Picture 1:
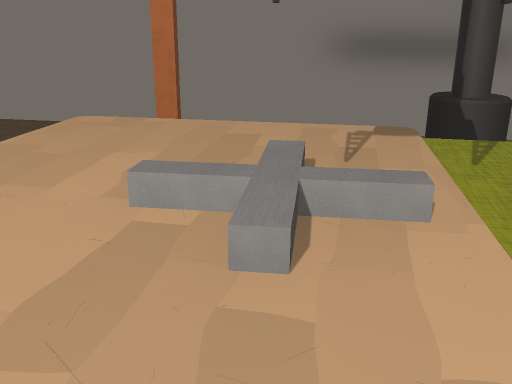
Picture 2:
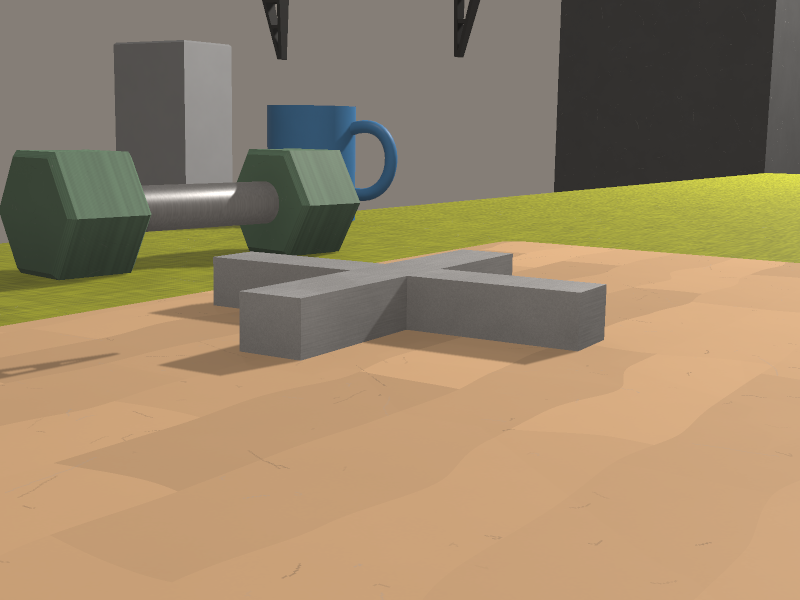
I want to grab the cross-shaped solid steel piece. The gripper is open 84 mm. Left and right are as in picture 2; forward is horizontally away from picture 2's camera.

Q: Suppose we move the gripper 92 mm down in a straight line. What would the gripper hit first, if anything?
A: The cross-shaped solid steel piece
